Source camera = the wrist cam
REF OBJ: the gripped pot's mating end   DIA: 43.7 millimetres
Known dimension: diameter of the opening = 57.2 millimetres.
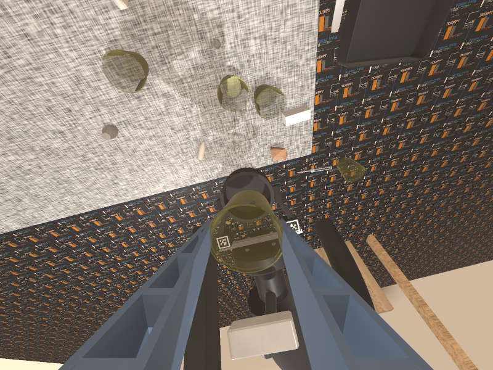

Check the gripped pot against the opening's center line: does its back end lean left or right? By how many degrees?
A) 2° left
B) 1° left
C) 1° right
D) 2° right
A
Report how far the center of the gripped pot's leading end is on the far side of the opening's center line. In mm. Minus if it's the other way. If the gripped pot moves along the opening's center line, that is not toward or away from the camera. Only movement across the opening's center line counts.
+1.6
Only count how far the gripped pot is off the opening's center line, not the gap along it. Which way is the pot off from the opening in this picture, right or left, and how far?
Right, 2.0 mm
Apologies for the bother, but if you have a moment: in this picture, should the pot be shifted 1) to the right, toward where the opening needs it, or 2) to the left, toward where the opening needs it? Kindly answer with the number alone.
2
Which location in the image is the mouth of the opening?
(247, 198)
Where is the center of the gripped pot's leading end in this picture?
(248, 209)
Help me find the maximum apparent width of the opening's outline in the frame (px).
47 px
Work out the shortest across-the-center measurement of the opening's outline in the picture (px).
44 px
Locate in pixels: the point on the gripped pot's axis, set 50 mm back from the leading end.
(246, 235)
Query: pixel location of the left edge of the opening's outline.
(223, 197)
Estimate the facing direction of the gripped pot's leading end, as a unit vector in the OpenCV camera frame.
[0.06, -0.27, 0.96]
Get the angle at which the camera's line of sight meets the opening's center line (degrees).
21°
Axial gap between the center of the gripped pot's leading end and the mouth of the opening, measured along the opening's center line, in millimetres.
Can't tell exactly from this far: probably 25 to 48 mm. A closer look would help.
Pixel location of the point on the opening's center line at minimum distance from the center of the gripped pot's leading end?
(246, 208)
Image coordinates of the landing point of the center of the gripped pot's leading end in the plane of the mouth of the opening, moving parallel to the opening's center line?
(248, 199)
